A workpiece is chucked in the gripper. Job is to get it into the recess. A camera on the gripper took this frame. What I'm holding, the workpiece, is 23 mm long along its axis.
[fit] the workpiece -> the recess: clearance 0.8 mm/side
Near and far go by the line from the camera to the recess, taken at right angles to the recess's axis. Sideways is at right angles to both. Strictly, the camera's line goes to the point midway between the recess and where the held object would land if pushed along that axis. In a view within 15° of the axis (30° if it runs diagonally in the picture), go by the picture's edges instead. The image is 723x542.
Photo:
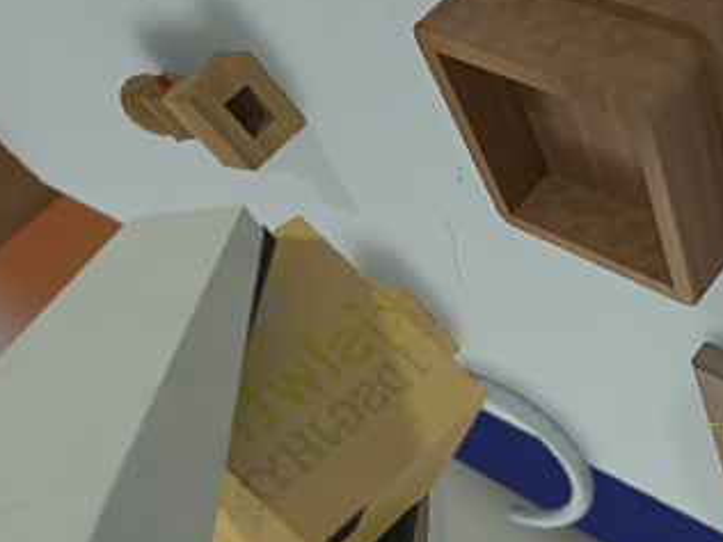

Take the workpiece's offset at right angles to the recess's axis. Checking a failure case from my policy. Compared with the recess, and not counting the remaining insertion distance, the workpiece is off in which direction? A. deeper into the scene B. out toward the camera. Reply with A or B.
A
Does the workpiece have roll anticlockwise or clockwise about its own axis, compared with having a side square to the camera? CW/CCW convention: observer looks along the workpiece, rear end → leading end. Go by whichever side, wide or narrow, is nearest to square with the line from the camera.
Anticlockwise
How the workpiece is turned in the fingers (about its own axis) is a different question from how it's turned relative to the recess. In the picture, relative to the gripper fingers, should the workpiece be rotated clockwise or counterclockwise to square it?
It should be rotated counterclockwise.
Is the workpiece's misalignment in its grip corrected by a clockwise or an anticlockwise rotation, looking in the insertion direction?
Anticlockwise
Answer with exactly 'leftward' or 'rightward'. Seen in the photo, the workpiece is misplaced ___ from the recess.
leftward
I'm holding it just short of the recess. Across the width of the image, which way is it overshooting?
To the left.
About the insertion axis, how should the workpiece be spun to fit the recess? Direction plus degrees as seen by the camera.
CCW 29.4°
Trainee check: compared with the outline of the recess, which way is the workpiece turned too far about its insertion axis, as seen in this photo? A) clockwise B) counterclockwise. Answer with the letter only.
A
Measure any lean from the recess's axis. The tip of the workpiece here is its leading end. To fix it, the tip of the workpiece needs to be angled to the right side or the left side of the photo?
It needs to be angled to the left side.
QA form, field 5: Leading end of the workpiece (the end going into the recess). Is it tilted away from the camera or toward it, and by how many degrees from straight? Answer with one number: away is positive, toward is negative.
13.9°
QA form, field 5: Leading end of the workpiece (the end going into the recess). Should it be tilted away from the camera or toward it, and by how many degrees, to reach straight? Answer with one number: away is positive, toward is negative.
-13.9°
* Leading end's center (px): x=375, y=362
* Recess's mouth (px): x=560, y=175
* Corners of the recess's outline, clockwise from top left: x=434, y=50, x=630, y=122, x=675, y=289, x=510, y=214
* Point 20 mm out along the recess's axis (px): x=453, y=294
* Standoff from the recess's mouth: 30.5 mm
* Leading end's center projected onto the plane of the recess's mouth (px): x=541, y=181
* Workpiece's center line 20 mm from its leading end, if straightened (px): x=245, y=503
